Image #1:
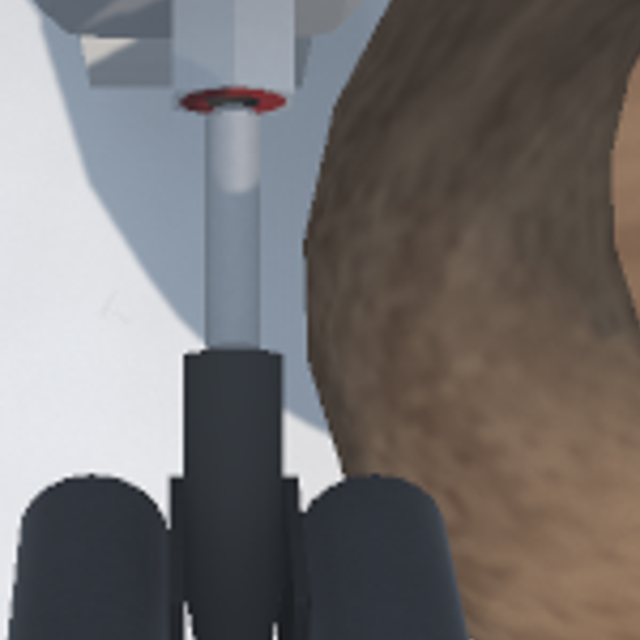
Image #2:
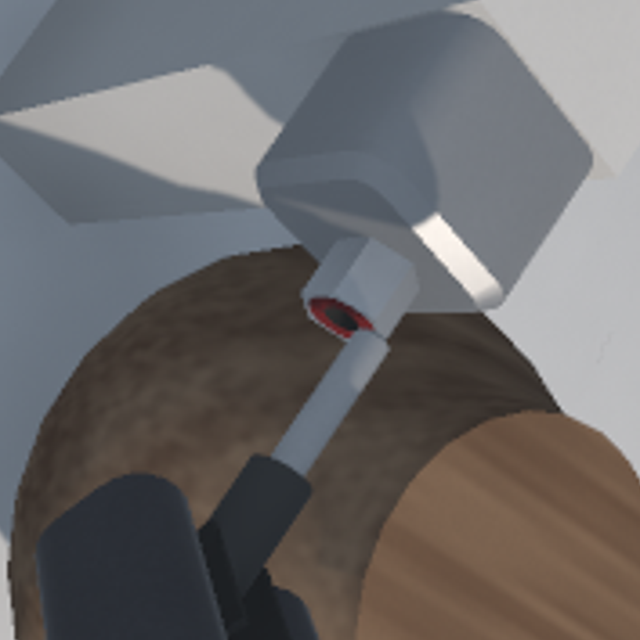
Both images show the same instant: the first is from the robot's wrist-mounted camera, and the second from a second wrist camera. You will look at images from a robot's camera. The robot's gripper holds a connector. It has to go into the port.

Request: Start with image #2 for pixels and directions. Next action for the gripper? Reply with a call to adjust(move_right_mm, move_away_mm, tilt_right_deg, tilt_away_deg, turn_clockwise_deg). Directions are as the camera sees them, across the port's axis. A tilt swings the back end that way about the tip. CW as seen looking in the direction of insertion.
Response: adjust(-3.9, 5.7, 0, 0, 0)
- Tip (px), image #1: (233, 109)
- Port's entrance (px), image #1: (232, 101)
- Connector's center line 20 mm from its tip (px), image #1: (233, 383)
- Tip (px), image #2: (374, 337)
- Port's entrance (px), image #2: (341, 319)
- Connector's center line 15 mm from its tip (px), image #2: (297, 451)
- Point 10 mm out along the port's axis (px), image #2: (292, 391)
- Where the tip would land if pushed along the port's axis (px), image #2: (386, 319)
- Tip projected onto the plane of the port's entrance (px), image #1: (232, 77)
